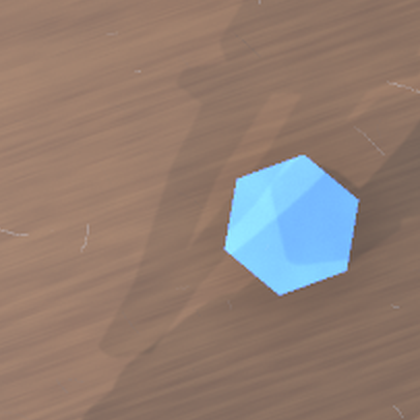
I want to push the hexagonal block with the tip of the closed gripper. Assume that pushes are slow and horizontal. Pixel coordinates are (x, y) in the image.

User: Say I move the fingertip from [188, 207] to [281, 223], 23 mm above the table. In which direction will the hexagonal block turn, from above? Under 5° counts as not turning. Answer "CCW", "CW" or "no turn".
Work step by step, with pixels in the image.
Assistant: In the image, it goes mostly right.
The center of mass is at [290, 225].
The push's line passes through the center of mass.
Pushing right, through the center of mass, slides it with almost no turn.
Answer: no turn
